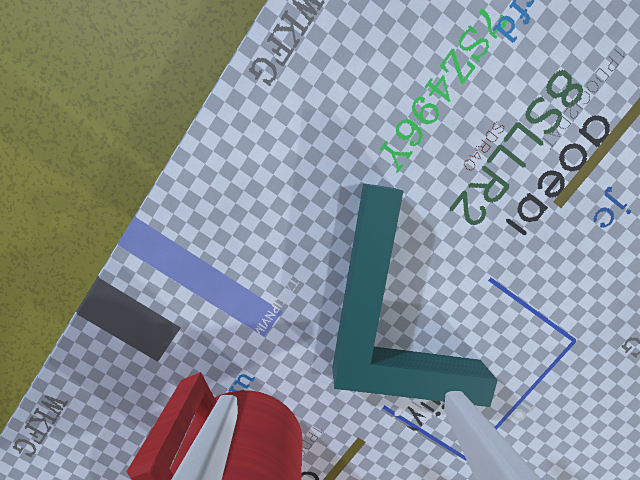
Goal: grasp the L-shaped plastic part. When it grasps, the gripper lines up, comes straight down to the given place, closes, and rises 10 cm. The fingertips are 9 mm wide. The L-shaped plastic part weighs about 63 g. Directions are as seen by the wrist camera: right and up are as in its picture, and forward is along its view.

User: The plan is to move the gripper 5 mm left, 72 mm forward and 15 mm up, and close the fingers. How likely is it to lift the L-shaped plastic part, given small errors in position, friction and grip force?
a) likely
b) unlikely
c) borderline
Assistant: a
